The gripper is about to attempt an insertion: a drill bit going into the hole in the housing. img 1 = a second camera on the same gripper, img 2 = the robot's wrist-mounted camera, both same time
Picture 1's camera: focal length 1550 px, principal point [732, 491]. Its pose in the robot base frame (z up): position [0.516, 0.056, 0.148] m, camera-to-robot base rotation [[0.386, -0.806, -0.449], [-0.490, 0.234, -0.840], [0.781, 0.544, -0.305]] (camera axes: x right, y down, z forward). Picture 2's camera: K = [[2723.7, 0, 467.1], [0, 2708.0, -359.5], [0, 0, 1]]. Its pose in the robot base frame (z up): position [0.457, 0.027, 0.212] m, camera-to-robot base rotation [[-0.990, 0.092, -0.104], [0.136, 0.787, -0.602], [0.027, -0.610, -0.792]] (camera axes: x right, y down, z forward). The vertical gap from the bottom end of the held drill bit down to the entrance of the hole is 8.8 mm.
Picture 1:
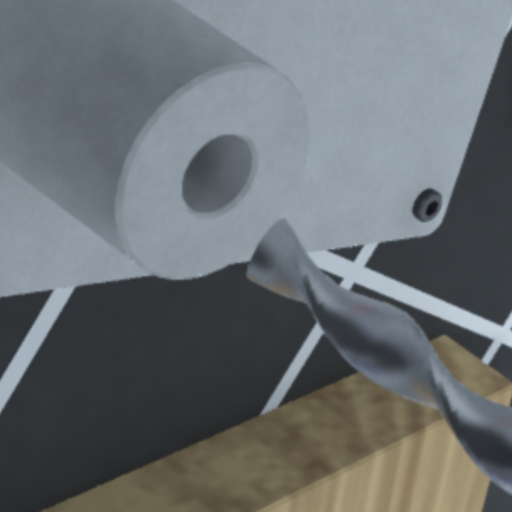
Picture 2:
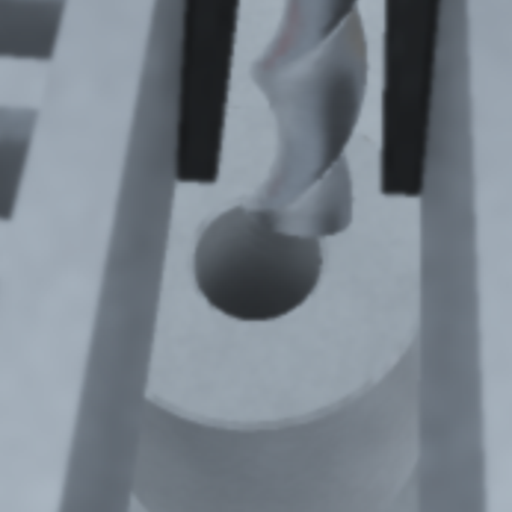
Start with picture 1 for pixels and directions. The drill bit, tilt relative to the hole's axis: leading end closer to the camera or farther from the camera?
closer

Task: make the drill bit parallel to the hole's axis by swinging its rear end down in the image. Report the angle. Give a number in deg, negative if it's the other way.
-3
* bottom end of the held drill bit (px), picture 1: [267, 248]
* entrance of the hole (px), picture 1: [220, 176]
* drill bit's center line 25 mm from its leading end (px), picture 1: [461, 405]
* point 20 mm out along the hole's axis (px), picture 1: [372, 284]
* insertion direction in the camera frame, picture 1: [-0.78, -0.54, 0.30]
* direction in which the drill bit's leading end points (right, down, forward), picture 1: [-0.76, -0.59, 0.28]
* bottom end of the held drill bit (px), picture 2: [296, 213]
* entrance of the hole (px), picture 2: [257, 258]
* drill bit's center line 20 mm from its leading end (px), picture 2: [308, 51]
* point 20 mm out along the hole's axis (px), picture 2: [245, 110]
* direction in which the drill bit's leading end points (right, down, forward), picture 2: [-0.08, 0.61, 0.78]
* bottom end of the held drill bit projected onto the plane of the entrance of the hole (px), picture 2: [300, 274]
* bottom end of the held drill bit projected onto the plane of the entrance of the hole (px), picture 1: [202, 202]

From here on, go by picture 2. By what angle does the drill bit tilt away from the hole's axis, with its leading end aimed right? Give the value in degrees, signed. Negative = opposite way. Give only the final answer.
-3
